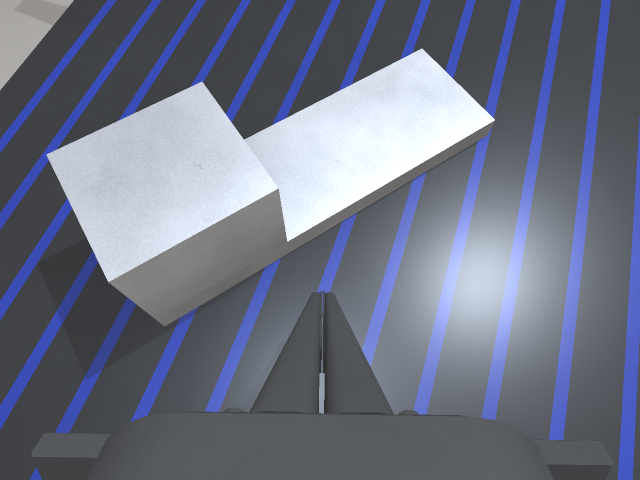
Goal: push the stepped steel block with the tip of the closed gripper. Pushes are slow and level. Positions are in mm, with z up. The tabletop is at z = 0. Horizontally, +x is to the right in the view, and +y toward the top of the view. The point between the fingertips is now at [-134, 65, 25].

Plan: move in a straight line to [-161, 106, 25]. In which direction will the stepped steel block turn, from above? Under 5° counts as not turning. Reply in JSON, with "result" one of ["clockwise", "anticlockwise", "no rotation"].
{"result": "no rotation"}

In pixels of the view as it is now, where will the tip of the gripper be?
[251, 196]

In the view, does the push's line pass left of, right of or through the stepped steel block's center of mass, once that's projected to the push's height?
Through it

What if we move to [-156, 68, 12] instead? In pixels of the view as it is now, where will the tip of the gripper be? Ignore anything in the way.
[261, 303]

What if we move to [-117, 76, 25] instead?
[368, 270]

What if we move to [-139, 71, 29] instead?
[308, 279]
